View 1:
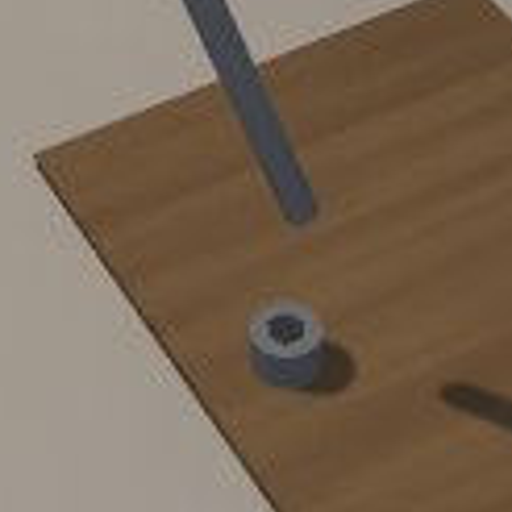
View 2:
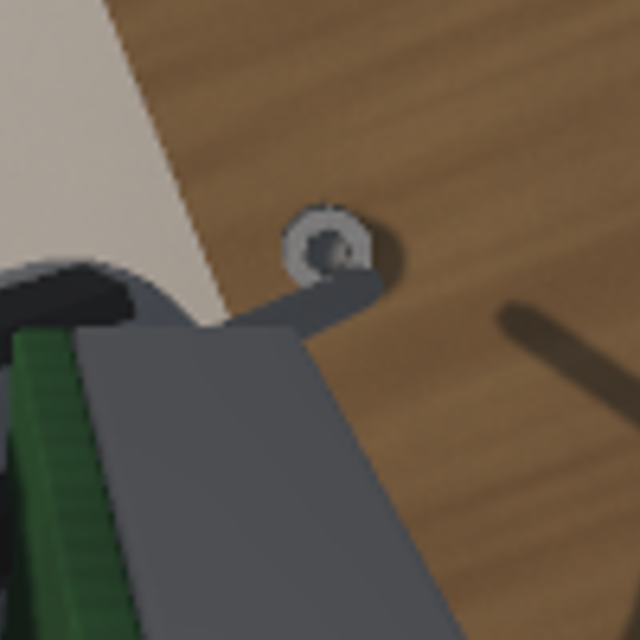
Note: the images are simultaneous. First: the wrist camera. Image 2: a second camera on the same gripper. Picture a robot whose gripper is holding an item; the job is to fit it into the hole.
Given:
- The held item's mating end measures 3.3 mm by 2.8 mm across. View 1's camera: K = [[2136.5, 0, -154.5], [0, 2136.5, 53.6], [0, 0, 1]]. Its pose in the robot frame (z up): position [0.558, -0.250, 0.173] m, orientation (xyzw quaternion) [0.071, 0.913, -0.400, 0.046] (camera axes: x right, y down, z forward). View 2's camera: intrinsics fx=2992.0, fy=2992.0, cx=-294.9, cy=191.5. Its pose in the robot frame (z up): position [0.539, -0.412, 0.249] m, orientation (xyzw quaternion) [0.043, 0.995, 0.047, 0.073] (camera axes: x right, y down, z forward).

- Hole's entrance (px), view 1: (286, 329)
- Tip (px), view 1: (303, 214)
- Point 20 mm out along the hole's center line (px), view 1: (285, 189)
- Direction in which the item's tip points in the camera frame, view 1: [0.42, 0.67, 0.61]
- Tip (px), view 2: (363, 285)
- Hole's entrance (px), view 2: (328, 252)
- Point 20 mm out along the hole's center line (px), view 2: (345, 285)
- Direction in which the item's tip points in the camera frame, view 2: [0.42, -0.07, 0.90]
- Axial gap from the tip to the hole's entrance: 16.9 mm
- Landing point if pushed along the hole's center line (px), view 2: (347, 258)
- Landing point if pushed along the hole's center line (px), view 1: (302, 331)

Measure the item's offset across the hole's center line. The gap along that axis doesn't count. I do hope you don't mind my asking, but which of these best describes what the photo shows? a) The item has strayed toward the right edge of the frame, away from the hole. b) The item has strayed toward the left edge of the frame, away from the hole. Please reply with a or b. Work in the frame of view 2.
a

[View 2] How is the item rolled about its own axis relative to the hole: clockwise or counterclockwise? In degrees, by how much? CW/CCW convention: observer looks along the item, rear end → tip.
Hard to tell from this view: somewhere between 53° clockwise and 17° clockwise. A closer look or another angle would help.

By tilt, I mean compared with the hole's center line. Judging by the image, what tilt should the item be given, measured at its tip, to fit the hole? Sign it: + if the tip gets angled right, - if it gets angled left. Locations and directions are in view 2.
-17°

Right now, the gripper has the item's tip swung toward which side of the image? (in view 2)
Right

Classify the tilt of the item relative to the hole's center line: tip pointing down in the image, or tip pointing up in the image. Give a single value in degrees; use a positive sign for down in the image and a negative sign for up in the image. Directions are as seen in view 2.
1
